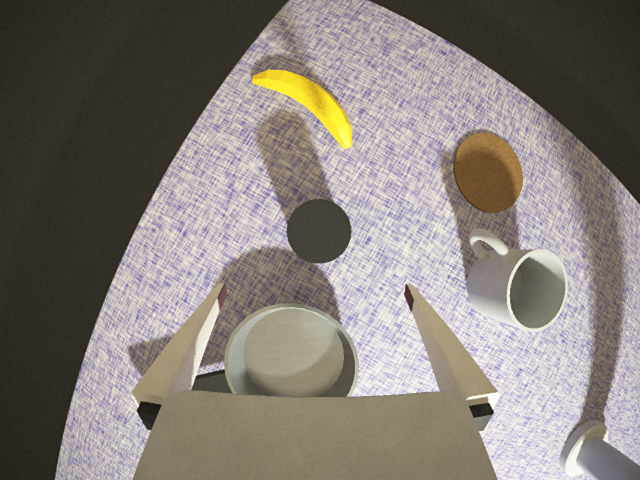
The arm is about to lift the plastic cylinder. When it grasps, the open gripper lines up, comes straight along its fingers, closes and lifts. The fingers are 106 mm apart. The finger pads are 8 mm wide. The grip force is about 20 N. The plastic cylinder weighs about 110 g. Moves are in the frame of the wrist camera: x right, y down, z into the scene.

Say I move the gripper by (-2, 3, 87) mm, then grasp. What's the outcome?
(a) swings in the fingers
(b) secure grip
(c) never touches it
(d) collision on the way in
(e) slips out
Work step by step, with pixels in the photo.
Open fingertips: (252, 277) and (376, 278)
Their height above the table: 36 mm
Way in: clear.
Between the pads: nothing. They close 12 mm to the side of it.
Answer: c
